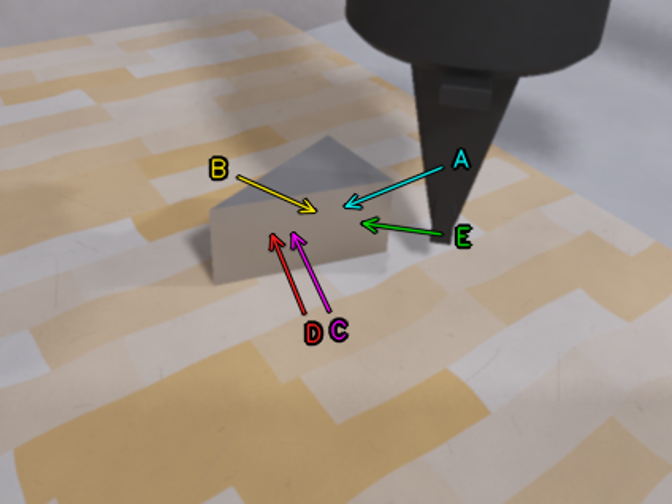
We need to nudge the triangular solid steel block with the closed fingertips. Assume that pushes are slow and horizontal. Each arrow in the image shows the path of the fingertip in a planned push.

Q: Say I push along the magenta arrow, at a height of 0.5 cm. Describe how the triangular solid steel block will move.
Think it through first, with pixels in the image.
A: The push goes from (329, 311) to (293, 234).
In the image, it goes mostly up.
The center of mass is at (313, 209). Projected to the push's height, it's at (312, 234).
The push's line passes left of the center of mass.
Pushing up, left of the center of mass, turns it clockwise.
Answer: It slides, and turns clockwise by about 35° (seen from above).
